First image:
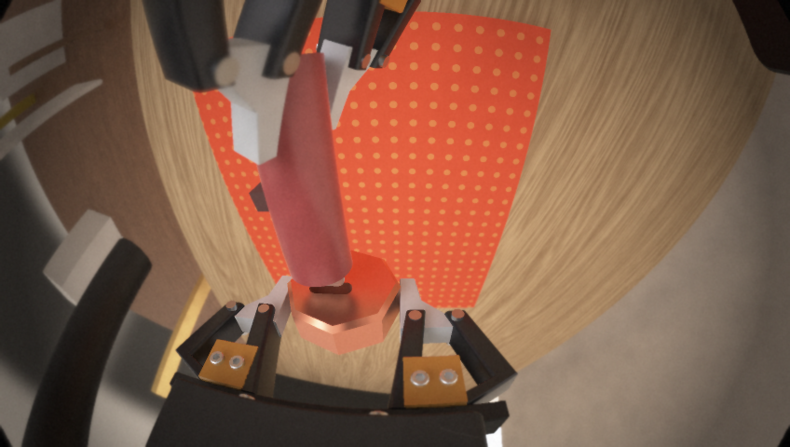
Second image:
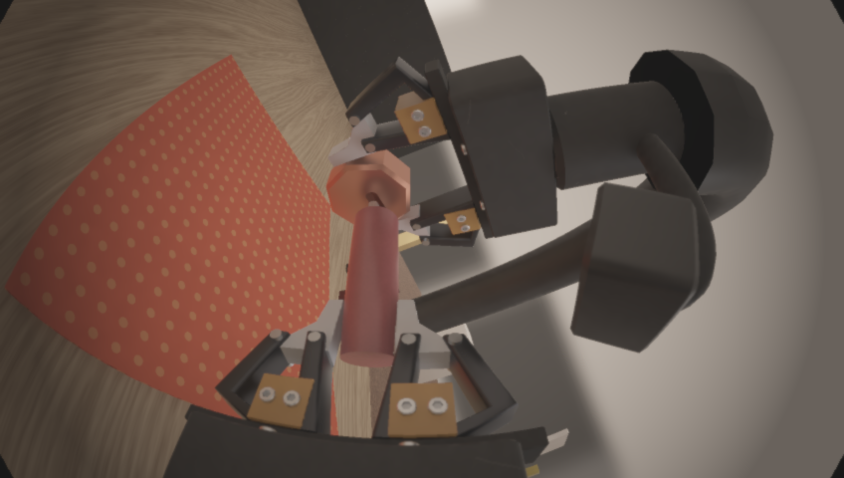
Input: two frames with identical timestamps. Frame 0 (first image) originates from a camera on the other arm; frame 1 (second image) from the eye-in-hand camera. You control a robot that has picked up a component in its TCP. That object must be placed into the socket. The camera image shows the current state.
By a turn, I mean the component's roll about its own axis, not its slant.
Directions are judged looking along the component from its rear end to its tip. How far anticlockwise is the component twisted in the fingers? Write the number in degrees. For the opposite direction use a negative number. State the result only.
+16
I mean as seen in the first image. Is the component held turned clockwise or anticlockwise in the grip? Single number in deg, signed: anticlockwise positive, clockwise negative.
+16
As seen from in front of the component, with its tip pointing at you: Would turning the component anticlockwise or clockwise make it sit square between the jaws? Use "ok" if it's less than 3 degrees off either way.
Anticlockwise
